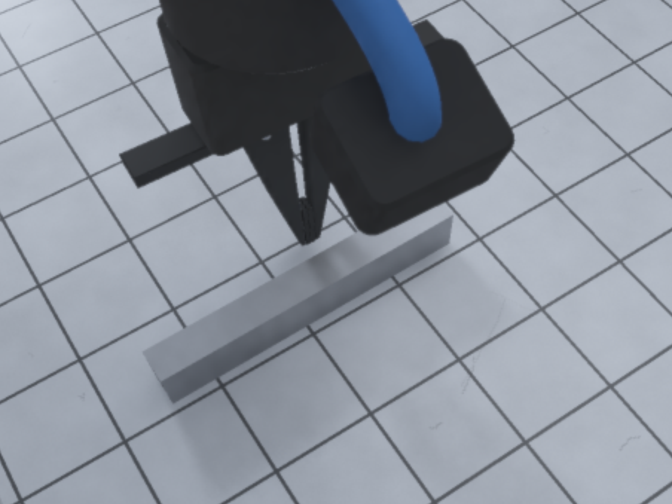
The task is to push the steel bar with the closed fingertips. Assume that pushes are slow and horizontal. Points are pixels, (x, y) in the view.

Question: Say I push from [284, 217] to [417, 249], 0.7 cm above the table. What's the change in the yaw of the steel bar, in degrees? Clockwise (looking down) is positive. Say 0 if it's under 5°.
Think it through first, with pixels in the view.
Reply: In the view, it goes mostly right.
The center of mass is at [306, 293]. Projected to the push's height, it's at [307, 298].
The push's line passes above the center of mass.
Pushing right, above the center of mass, turns it clockwise.
Answer: 12
